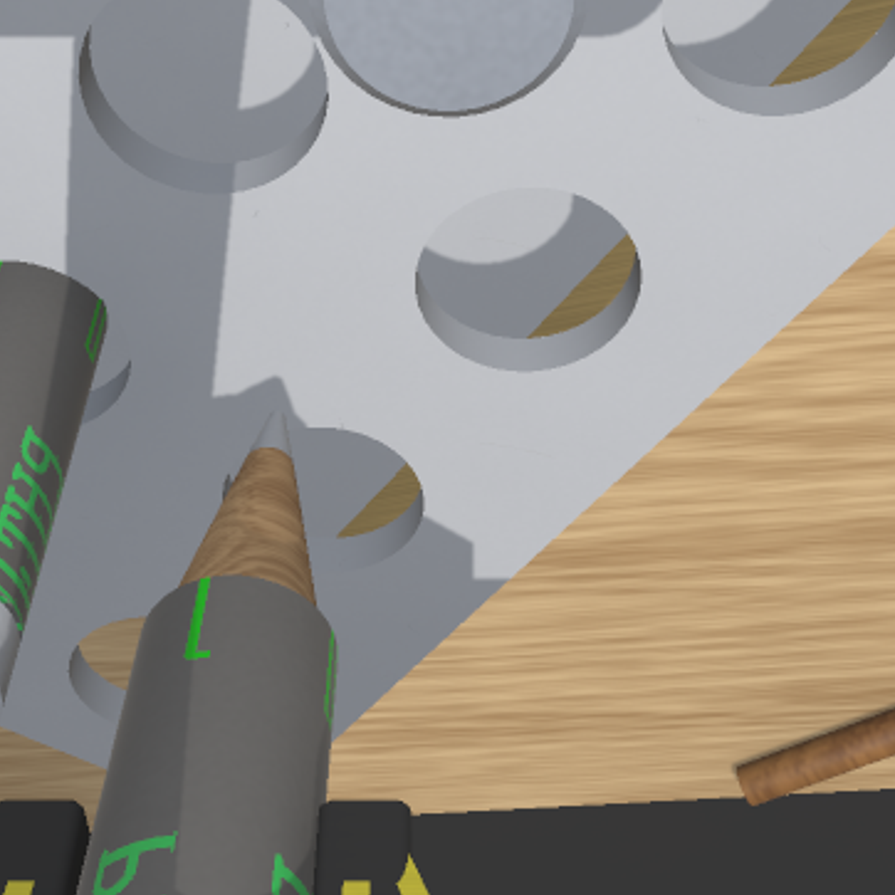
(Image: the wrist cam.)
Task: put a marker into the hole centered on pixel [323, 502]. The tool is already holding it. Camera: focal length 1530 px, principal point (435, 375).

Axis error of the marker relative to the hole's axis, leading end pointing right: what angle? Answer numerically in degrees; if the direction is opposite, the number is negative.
1
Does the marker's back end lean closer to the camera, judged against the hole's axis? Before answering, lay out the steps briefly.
Leading end at (277, 417)
50 mm back along its center line: (218, 775)
If it were straight, that would be at (226, 826)
The difference has a component of 45.7 px closer to the camera
At about 7.57 px/mm, that's 45.7 / 7.57 = 6.0 mm
Its back end leans asin(6.0 / 50) = 7° that way, so its leading end points farther from the camera
=> yes
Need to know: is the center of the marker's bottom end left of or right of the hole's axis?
left
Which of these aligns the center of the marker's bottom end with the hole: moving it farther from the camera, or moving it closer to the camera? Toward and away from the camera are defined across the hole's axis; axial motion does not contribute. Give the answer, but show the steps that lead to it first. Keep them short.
Leading end at (277, 417), hole at (323, 502)
Gap along the axis ≈ 11.9 mm
Pushed straight in, it lands at (285, 348)
Its miss has a component of 150.1 px closer to the camera
Scale that way ≈ 6.46 px/mm
Offset = 150.1 / 6.46 = 23.2 mm
=> farther
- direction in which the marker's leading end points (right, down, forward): [0.00, -0.53, 0.85]
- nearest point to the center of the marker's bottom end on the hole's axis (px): (317, 574)
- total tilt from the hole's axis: 7°
